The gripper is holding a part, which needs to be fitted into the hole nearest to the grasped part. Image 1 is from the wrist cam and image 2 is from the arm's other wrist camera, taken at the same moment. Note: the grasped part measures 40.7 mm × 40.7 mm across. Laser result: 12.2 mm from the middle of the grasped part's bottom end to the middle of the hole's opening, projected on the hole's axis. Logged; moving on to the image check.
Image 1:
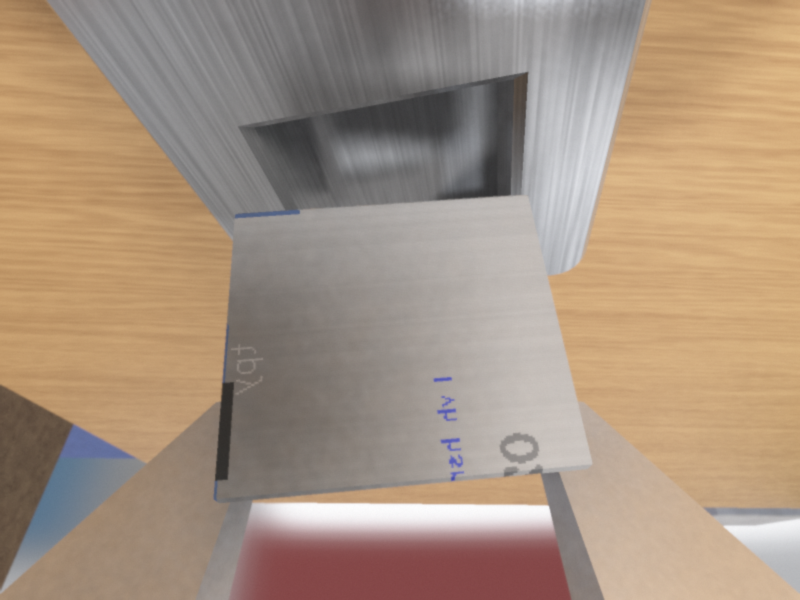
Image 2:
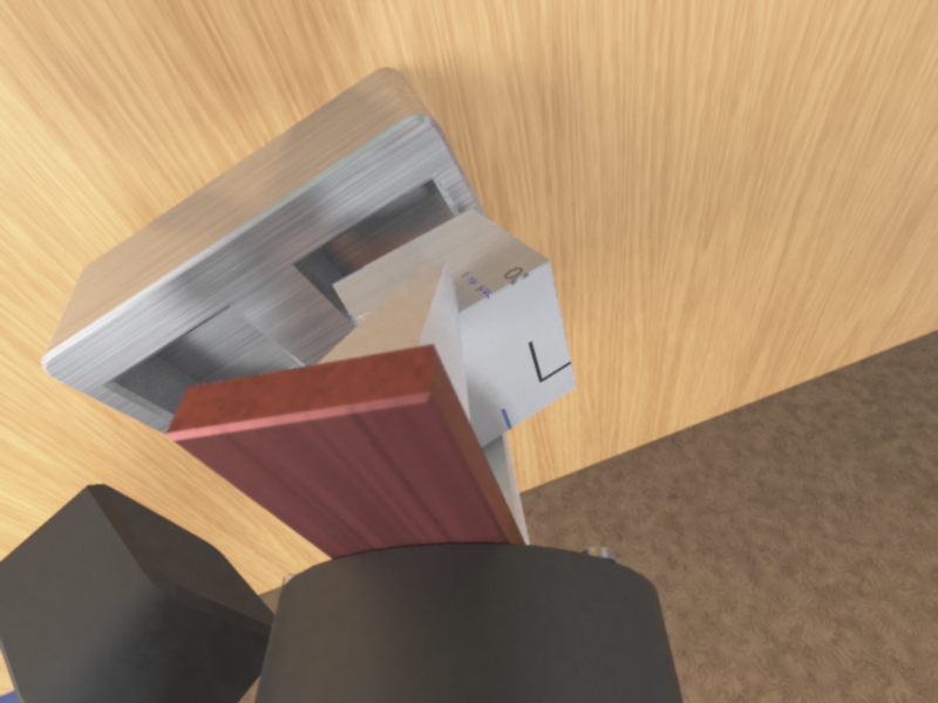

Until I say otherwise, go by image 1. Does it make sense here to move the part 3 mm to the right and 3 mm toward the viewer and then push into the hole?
No. Swing the part's rear end 5° to the left and 12° toward the viewer, pivoting on its leading end. Roll it 11° anticlockwise, as seen from its rear end. Then make that move, and guide it straight in.
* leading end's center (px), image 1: (386, 267)
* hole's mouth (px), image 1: (402, 208)
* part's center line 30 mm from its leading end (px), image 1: (400, 438)
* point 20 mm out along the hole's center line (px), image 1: (403, 293)
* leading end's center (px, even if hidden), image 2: (429, 304)
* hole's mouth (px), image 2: (407, 276)
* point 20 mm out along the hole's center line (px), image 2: (422, 318)
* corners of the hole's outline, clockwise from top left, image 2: (301, 265), (434, 181), (495, 286), (386, 351)
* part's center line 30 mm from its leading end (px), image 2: (479, 361)
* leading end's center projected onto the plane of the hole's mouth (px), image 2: (420, 280)
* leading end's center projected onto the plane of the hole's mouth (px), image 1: (387, 220)
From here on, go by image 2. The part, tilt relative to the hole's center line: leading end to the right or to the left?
left
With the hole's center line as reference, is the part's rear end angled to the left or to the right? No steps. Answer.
right
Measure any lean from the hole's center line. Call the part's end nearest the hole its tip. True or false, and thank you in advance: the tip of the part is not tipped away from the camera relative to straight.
False
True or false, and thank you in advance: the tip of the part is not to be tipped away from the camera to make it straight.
True
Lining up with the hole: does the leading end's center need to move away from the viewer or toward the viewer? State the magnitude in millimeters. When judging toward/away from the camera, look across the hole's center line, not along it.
toward, 3 mm
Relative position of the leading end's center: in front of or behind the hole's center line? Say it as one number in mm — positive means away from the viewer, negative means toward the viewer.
3
